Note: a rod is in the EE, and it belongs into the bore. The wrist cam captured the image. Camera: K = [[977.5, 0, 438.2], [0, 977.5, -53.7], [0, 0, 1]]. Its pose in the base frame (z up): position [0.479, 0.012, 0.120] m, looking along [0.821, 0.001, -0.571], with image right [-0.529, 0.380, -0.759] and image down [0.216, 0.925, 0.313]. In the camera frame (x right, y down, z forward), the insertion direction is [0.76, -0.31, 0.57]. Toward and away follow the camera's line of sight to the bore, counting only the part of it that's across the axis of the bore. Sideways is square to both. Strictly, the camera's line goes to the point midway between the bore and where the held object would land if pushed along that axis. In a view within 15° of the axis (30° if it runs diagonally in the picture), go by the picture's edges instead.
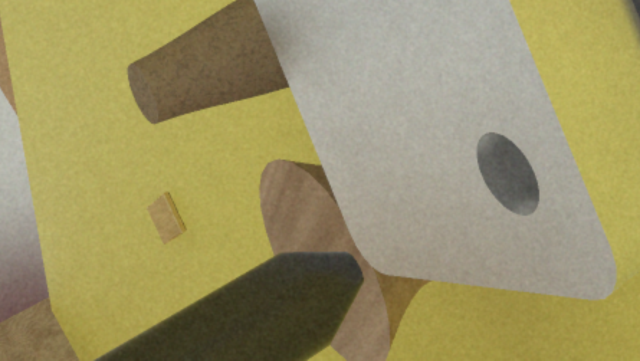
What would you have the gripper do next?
It's lined up and straight, so guide it straight in.
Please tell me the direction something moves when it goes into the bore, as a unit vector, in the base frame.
[0.00, 0.00, -1.00]
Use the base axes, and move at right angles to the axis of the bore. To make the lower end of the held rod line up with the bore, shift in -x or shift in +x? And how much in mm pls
0 mm
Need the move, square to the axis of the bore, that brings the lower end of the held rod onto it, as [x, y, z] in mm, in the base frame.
[0.0, 0.1, 0.0]
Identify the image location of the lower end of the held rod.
(352, 268)
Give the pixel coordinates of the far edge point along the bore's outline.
(487, 186)
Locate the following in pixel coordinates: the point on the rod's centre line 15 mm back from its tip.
(252, 330)
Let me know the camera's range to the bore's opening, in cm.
14.7 cm
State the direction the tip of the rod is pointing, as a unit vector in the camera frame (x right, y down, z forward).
[0.76, -0.31, 0.57]
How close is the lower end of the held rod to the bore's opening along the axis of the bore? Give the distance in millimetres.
28 mm
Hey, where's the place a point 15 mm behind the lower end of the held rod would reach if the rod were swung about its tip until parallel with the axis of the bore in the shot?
(252, 330)
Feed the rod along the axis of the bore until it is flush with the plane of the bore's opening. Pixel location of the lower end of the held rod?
(506, 173)
